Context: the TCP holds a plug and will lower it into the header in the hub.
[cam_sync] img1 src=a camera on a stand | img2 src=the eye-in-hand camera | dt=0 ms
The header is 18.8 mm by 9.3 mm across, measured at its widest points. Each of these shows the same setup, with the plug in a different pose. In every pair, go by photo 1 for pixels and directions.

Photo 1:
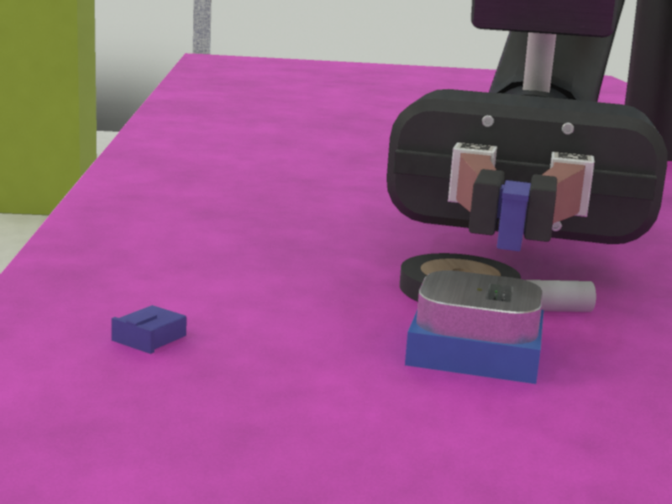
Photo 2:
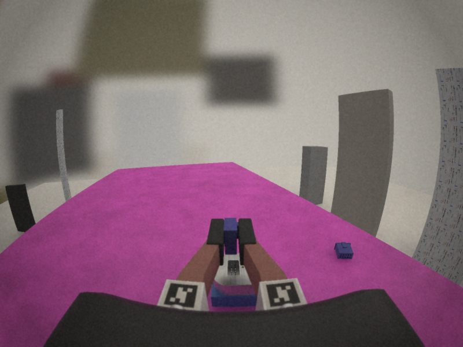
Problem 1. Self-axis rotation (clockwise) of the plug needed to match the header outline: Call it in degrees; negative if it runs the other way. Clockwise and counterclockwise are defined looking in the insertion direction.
0

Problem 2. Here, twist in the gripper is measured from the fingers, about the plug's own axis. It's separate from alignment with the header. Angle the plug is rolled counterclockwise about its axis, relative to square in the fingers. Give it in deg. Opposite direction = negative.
0
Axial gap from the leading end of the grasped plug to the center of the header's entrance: 19.6 mm

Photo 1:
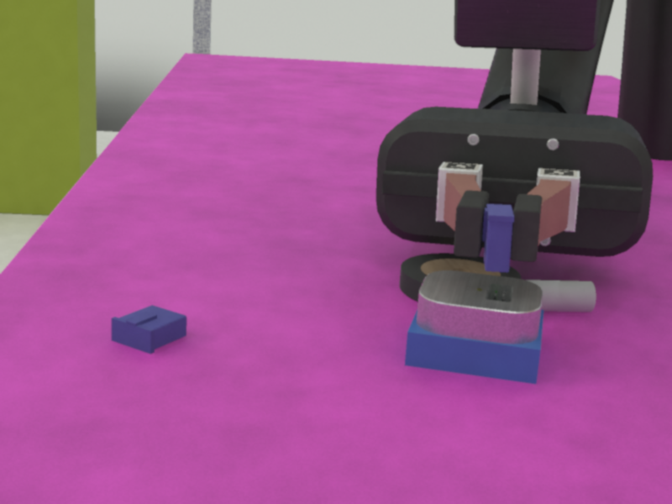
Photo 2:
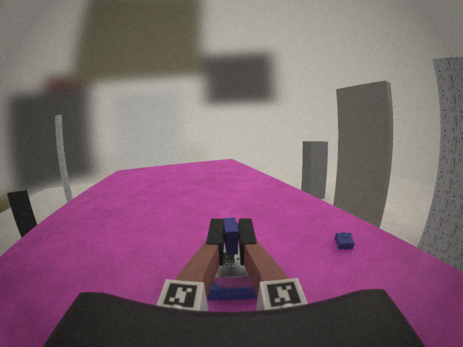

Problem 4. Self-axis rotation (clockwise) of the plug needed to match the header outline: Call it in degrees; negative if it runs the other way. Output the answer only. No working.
6

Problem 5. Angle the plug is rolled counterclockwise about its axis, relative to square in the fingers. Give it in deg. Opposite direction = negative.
6
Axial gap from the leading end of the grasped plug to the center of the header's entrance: 10.6 mm

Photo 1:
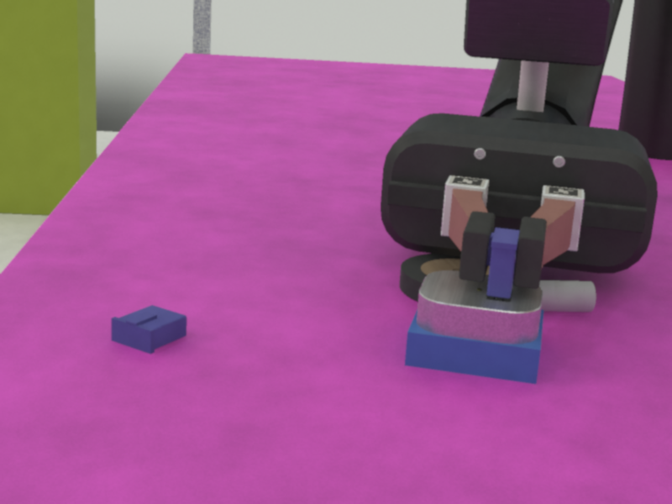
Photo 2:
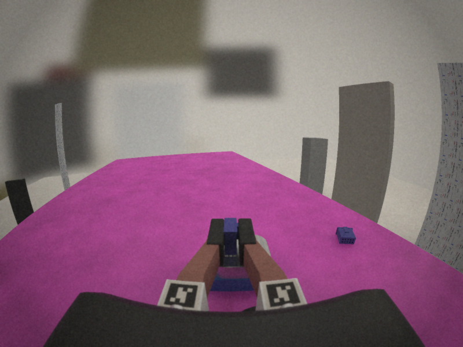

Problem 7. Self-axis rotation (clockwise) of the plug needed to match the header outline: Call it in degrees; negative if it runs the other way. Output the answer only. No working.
0

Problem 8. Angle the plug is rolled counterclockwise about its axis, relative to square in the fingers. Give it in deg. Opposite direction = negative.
0
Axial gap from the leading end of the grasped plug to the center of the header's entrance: 1.1 mm

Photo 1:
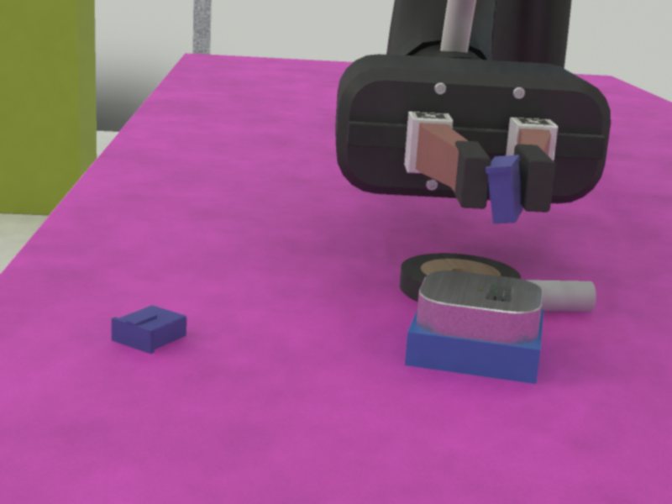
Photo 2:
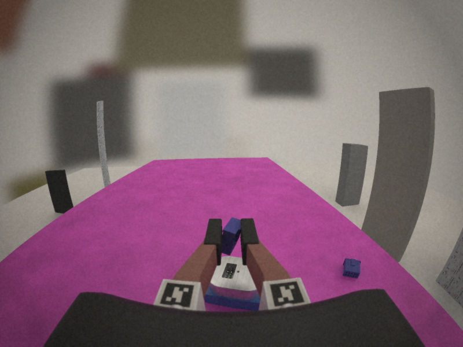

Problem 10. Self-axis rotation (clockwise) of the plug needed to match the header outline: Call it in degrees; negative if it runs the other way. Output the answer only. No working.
-5

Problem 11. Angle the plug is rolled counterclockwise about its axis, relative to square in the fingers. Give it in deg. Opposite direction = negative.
-19
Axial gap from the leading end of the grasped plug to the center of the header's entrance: 28.4 mm

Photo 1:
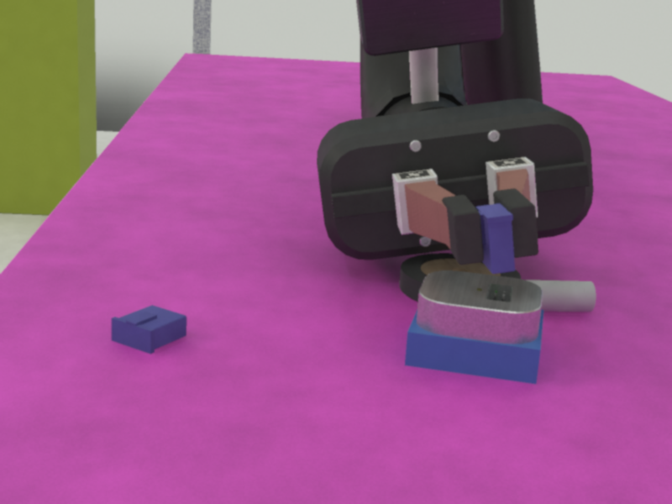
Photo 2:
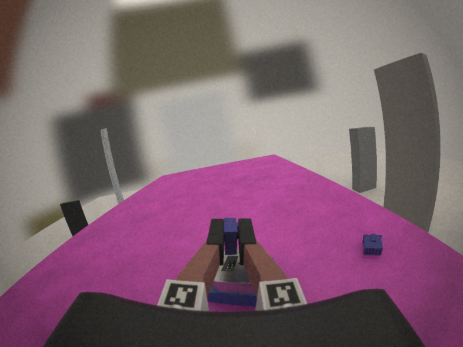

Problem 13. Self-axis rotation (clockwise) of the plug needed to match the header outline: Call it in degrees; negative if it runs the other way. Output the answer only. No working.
17

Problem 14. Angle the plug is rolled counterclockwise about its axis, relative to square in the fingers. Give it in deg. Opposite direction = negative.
2
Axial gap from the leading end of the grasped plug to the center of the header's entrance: 11.7 mm

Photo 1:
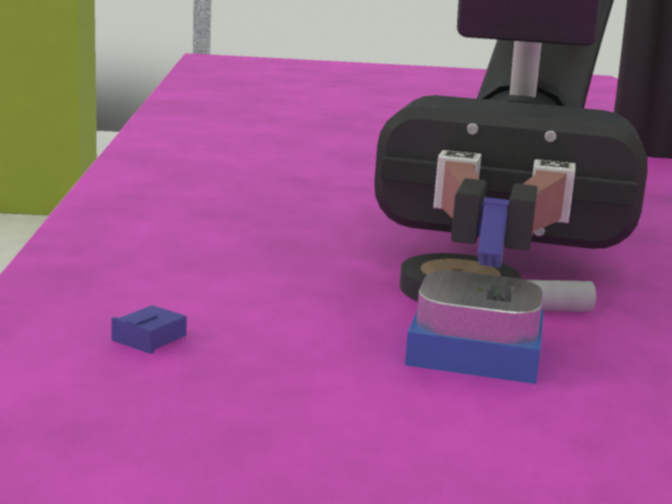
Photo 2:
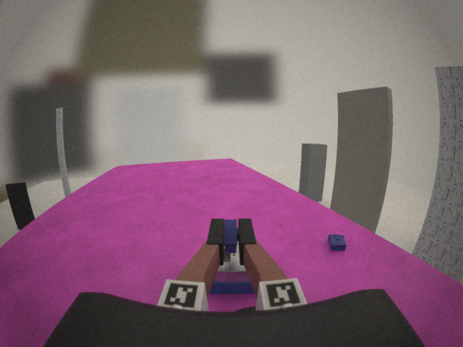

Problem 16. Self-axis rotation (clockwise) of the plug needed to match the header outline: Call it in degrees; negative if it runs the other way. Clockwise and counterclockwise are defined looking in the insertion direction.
0

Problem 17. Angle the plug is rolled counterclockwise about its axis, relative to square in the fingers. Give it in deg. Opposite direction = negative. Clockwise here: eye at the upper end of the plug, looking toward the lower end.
0
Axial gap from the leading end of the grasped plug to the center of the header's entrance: 12.0 mm
